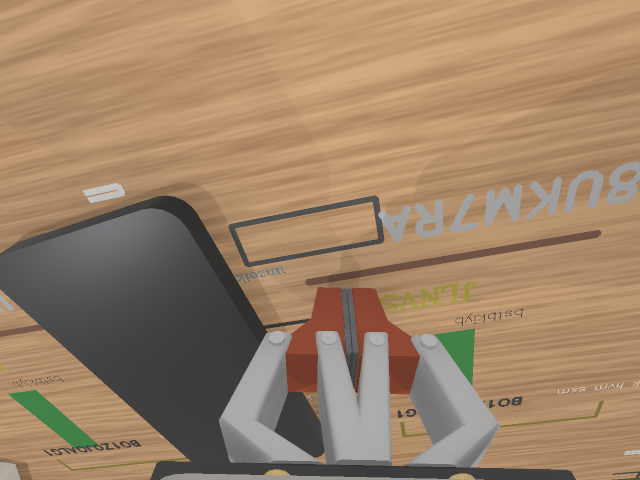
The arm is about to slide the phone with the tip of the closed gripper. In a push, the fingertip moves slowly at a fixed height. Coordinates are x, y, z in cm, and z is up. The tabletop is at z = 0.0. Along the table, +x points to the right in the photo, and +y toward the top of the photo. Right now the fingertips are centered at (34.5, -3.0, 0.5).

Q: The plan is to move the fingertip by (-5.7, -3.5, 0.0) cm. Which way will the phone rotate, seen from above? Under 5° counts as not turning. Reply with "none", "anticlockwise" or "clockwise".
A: none

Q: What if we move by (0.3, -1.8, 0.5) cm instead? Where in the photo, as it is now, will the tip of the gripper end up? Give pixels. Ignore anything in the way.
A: (352, 348)
